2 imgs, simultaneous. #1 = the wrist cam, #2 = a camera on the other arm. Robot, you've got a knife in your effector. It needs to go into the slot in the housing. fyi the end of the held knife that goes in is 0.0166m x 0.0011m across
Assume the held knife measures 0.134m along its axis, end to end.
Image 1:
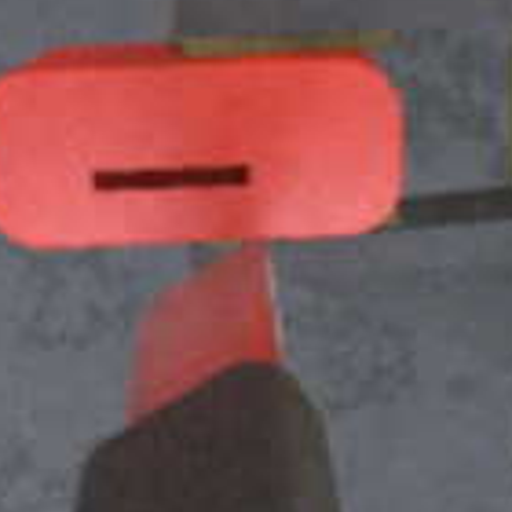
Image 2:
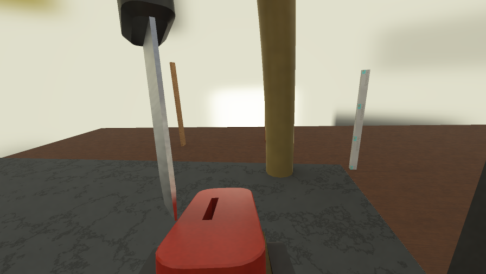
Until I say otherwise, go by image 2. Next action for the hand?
Tilt the knife's rear end 5° right, pivoting on its leading end. Roll it 30° clockwise, as seen from its rear end. Shift the knife 11.3 mm right. Then slide it straight in.
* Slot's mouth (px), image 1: [171, 178]
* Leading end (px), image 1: [204, 270]
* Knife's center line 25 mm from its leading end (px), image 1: [204, 350]
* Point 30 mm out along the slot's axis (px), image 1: [145, 237]
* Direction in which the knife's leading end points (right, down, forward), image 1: [-0.09, -0.37, 0.92]
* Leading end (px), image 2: [170, 211]
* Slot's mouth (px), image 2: [211, 207]
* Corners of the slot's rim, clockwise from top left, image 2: [211, 197], [218, 197], [211, 219], [201, 220]
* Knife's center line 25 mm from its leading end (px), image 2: [158, 119]
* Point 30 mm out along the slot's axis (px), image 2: [208, 102]
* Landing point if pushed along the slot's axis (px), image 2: [170, 212]
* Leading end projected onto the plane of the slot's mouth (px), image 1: [204, 270]
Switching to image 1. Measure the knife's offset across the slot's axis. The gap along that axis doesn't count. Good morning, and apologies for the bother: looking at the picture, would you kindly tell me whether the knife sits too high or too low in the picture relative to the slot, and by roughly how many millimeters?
Too low, by 10.7 mm
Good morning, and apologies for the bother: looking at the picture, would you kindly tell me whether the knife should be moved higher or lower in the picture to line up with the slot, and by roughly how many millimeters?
Higher, by 10.7 mm
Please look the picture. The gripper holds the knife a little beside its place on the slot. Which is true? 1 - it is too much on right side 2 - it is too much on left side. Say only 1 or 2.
1
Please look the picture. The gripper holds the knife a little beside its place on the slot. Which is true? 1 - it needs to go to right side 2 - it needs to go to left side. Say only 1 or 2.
2
